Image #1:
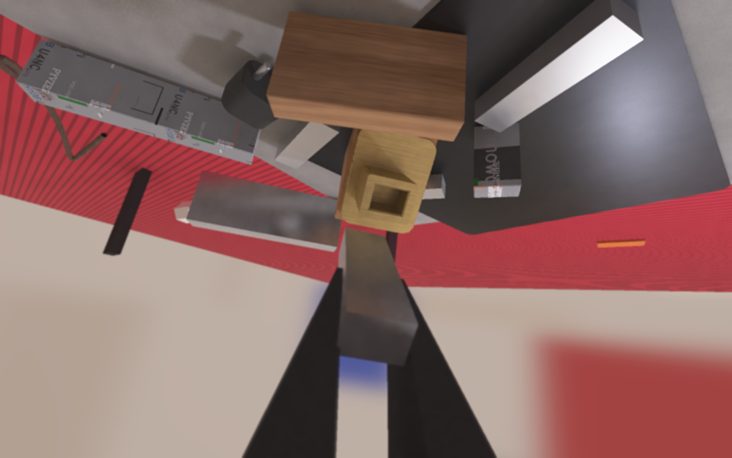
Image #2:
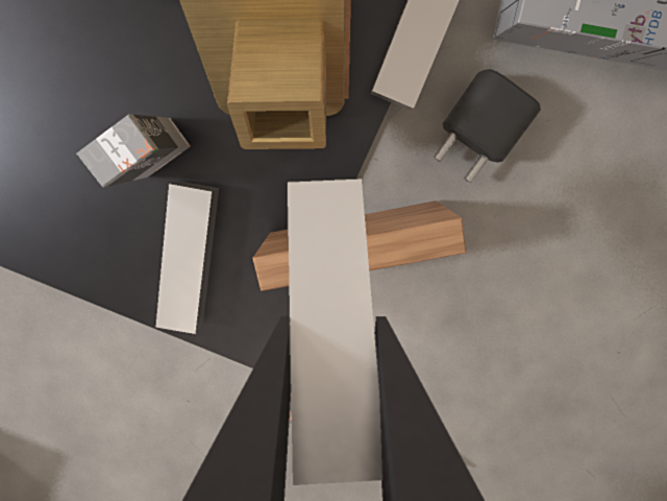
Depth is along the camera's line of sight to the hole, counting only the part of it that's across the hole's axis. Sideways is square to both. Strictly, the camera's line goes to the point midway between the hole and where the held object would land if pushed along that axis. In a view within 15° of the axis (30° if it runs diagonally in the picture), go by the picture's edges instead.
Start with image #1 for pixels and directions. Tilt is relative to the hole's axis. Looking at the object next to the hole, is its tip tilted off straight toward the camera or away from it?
Its tip is tilted off away from the camera.

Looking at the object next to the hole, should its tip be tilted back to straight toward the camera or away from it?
Its tip should be tilted back toward the camera.

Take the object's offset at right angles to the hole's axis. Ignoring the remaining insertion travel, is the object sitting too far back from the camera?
Yes.

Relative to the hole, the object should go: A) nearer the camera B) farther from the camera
A

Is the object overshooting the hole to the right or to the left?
left
